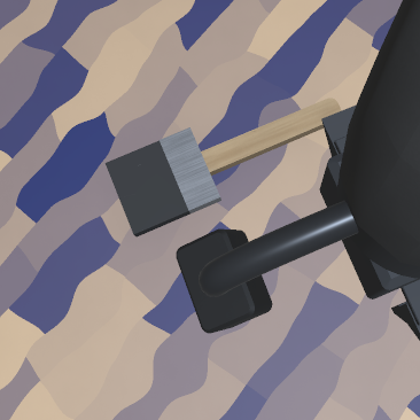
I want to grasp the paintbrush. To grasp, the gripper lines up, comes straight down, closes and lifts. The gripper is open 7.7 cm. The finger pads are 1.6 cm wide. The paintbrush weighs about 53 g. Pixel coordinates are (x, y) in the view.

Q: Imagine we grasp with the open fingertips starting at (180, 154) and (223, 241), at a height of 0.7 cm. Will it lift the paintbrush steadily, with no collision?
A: No
